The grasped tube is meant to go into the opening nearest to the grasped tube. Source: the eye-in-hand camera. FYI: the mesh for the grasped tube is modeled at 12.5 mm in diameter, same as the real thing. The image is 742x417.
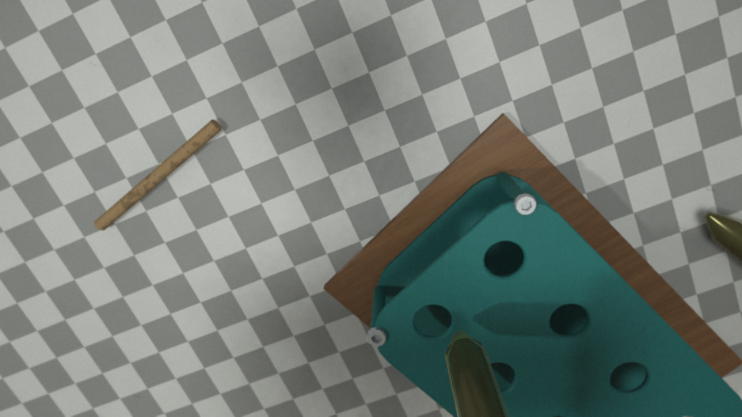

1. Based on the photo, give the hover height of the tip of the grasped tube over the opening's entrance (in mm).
10.1

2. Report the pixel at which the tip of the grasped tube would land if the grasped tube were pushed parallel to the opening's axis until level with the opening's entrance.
(455, 317)

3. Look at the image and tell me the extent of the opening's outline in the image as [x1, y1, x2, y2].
[414, 305, 452, 338]

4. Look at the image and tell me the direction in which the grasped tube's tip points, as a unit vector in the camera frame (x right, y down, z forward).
[-0.01, -0.27, 0.96]

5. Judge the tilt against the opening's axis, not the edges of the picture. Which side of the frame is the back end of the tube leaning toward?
Right

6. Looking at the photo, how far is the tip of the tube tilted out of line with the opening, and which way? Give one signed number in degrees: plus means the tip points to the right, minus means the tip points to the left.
-2°

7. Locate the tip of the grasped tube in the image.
(459, 334)

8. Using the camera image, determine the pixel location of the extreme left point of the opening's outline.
(414, 325)

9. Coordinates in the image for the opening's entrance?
(433, 322)

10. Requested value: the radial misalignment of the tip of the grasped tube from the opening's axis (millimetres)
8.1
